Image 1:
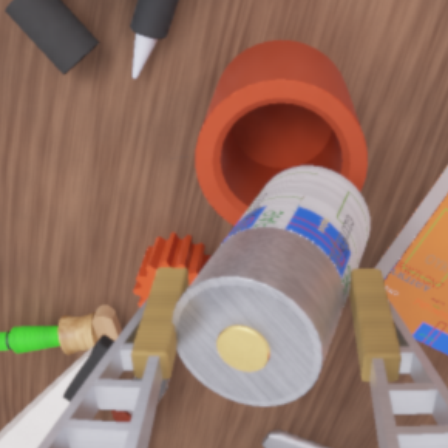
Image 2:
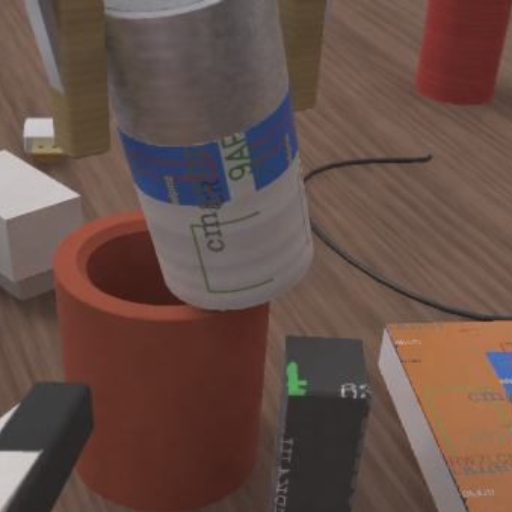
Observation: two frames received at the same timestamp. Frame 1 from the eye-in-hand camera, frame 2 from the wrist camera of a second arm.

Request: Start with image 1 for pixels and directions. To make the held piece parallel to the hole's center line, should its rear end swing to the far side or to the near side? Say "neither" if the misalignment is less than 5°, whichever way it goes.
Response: neither
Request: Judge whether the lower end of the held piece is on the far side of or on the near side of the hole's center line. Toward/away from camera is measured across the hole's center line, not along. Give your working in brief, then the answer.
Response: Image 1: tip at (313, 219), hole at (281, 164)
Image 2: tip at (238, 259), hole at (164, 259)
Let g be the gap along the axis, d the offset away from image 1's camera, and s the offset to the right in image 1
s ≈ 8.2 mm
In image 1 it looks 15.8 mm out along the axis: 0.38 g + 0.92 d - 0.06 s = 15.8
In image 2 it looks 0.2 mm out along the axis: 0.87 g - 0.4 d + 0.29 s = 0.2
Solving: g = 4.7 mm, d = 15.8 mm
So: far side
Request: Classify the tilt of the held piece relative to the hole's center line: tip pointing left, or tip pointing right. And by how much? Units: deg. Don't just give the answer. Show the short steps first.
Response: Tip at (313, 219)
50 mm back along its center line: (260, 317)
If it were straight, that would be at (321, 325)
The difference has a component of 61.6 px left
At about 4.58 px/mm, that's 61.6 / 4.58 = 13.4 mm
Its rear end leans asin(13.4 / 50) = 16° that way, so its tip points right
So: 16° right
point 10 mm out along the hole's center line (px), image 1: (281, 178)
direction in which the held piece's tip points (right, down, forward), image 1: [0.30, -0.48, 0.82]
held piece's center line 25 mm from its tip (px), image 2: (215, 158)
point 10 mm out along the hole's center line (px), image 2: (164, 218)
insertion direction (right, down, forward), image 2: [-0.09, 0.75, 0.65]
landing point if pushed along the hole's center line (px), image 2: (237, 278)
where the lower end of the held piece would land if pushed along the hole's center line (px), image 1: (312, 212)
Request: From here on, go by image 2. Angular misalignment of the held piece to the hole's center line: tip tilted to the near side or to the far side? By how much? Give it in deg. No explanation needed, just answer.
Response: 9° to the far side
